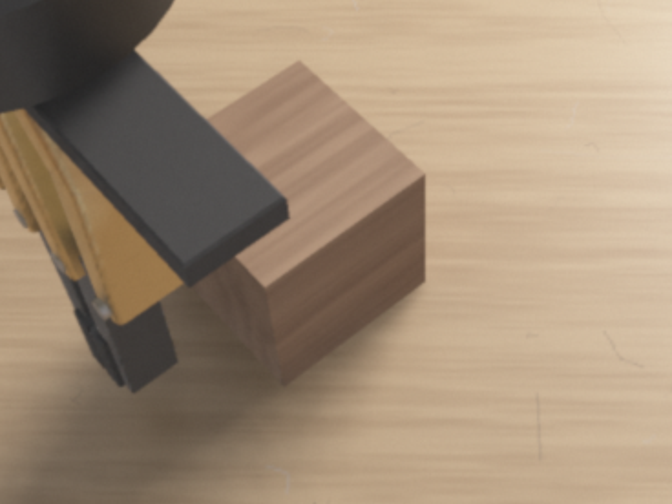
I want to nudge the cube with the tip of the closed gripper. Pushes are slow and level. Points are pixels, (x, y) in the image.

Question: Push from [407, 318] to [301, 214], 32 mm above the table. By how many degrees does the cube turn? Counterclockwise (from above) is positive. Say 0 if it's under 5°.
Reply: 0
